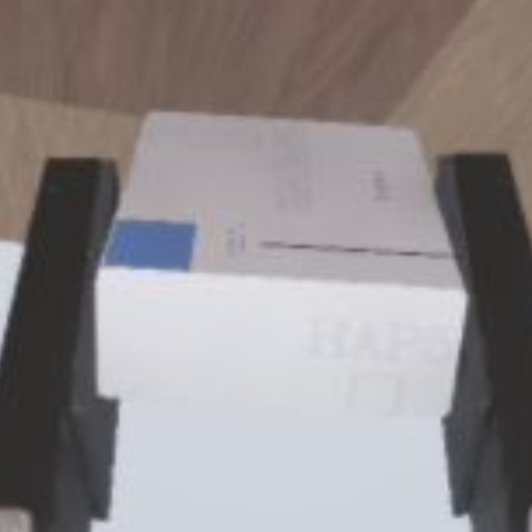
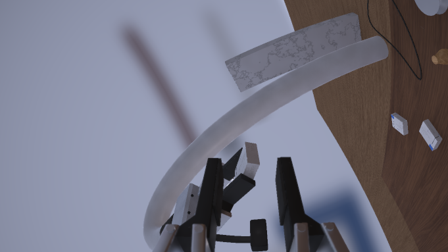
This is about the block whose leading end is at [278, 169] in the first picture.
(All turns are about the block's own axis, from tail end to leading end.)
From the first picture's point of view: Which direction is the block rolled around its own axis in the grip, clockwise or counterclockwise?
Clockwise
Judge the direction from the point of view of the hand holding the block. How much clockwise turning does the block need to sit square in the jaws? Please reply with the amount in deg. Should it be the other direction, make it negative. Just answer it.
-5
